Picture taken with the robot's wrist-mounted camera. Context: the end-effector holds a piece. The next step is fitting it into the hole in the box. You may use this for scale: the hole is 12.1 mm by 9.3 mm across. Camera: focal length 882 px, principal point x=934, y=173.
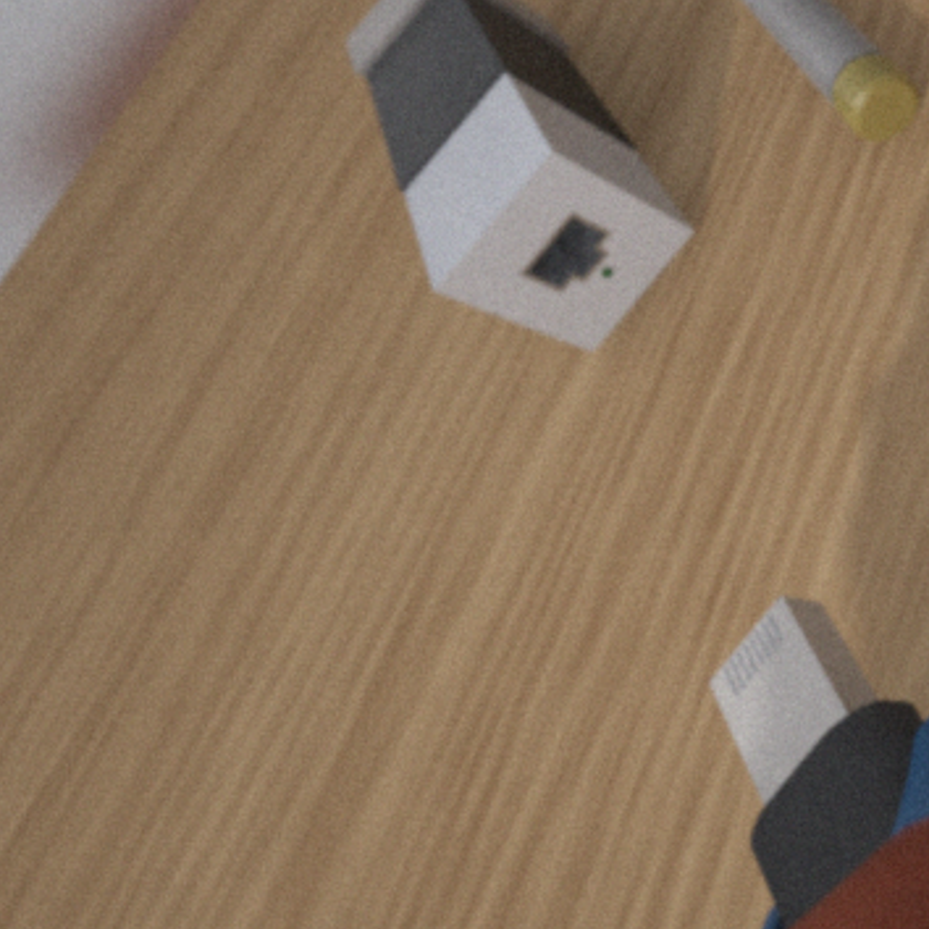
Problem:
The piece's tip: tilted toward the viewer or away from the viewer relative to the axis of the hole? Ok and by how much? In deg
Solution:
0 deg
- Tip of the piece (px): x=765, y=639
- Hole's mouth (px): x=566, y=253
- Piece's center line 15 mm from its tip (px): x=833, y=769
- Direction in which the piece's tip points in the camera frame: [-0.56, -0.45, 0.70]
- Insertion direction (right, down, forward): [-0.56, -0.45, 0.70]
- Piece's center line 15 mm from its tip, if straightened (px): x=833, y=769
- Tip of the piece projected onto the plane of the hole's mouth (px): x=565, y=253
